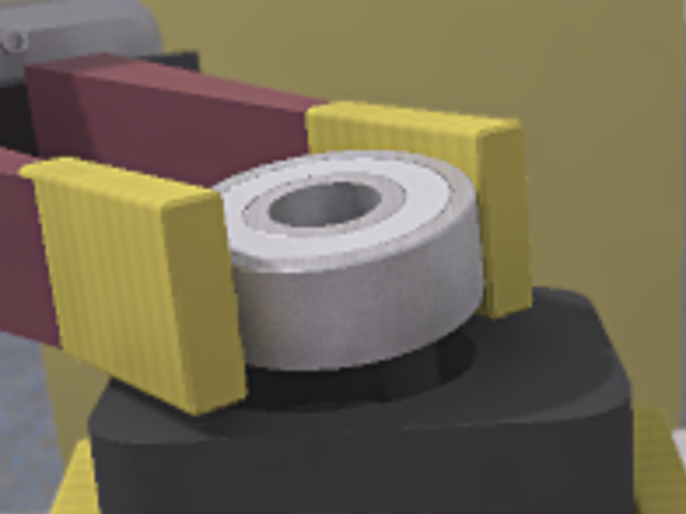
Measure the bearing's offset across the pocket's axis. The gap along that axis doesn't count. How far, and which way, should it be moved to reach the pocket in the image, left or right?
1.7 mm left
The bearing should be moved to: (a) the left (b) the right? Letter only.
a
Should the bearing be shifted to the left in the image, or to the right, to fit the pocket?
It should be shifted to the left.
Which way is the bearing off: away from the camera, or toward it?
toward
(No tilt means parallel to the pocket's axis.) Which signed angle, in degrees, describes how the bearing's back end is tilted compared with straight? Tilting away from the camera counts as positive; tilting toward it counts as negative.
-10°
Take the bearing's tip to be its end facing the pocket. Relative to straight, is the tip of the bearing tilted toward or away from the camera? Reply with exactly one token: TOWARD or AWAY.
AWAY
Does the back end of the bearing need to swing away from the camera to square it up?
Yes
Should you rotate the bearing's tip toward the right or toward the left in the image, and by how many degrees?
Toward the left, 4°
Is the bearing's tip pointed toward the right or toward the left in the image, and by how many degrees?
Toward the right, 4°
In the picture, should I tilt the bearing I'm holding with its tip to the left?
Yes
